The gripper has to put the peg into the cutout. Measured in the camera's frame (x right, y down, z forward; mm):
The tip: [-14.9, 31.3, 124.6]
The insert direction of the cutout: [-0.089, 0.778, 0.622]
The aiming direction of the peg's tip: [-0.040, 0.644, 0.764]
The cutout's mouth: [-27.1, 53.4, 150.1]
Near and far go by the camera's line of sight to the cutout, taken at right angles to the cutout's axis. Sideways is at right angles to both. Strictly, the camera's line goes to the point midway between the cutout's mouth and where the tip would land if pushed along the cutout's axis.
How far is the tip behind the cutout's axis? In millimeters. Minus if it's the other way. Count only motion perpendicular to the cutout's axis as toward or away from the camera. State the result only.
-7.3
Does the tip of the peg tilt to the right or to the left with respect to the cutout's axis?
right
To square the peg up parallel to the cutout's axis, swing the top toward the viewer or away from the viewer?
away
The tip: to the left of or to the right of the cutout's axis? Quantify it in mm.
right, 8.3 mm
